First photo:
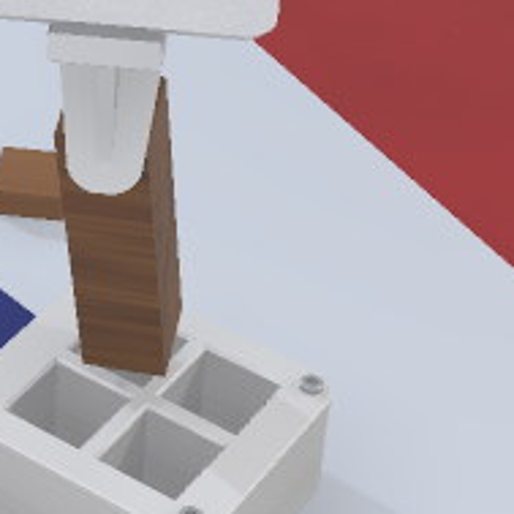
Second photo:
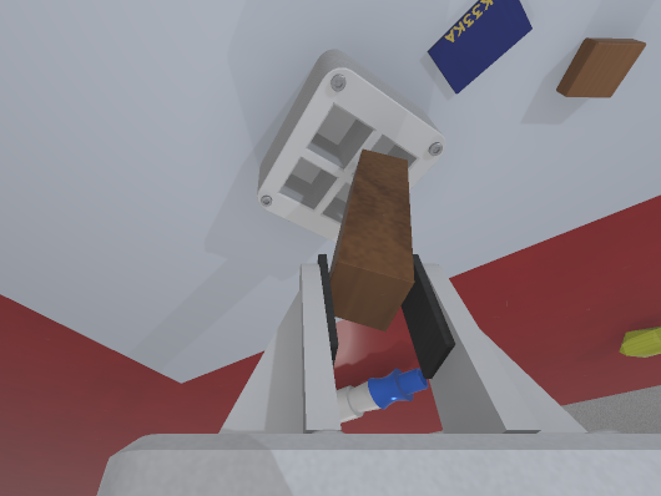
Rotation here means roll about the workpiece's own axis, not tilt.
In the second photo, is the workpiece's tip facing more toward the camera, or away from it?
away

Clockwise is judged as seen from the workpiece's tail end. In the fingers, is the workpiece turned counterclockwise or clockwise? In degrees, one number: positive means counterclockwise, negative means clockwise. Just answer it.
-9

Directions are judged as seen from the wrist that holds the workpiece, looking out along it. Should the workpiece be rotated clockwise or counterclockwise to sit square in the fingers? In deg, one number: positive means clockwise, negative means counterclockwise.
-9
